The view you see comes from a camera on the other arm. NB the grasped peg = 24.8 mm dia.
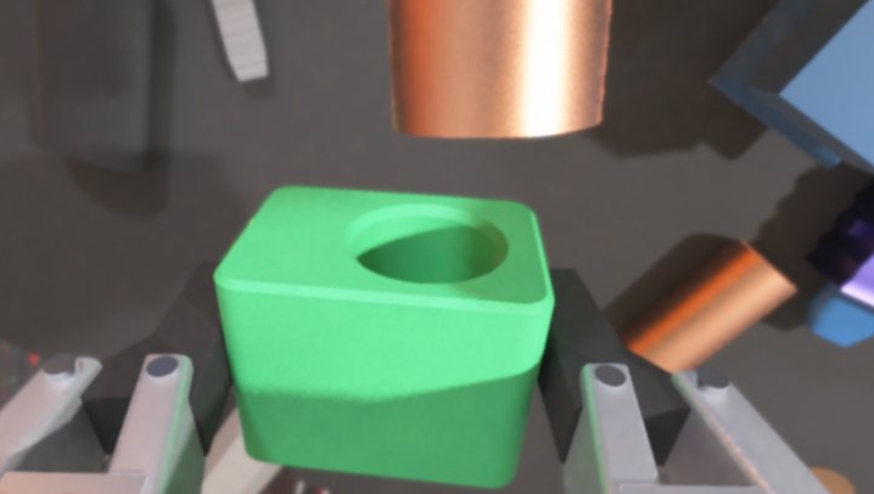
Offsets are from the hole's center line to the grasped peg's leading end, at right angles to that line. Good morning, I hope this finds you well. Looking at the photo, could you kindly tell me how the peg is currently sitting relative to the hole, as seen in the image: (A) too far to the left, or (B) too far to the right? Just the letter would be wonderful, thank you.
B
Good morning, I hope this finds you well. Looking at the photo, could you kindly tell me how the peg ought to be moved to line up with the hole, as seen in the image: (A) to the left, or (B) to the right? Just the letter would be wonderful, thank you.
A
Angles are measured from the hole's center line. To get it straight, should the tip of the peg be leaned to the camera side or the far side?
Lean it 10° to the far side.
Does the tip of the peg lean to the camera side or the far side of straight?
It leans to the camera side, by 10°.
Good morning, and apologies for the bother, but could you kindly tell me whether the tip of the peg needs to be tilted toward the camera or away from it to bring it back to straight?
Away
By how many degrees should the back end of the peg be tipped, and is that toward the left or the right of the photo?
6°, toward the right.
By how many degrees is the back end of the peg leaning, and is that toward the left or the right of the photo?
6°, toward the left.
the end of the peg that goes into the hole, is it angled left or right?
right
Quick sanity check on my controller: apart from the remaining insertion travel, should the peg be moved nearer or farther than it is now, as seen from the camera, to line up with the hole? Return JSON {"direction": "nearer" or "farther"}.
{"direction": "farther"}
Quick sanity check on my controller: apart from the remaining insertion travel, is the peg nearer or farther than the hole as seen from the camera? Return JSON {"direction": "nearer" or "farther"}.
{"direction": "nearer"}
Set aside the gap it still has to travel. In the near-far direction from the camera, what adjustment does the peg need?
Move it farther from the camera.
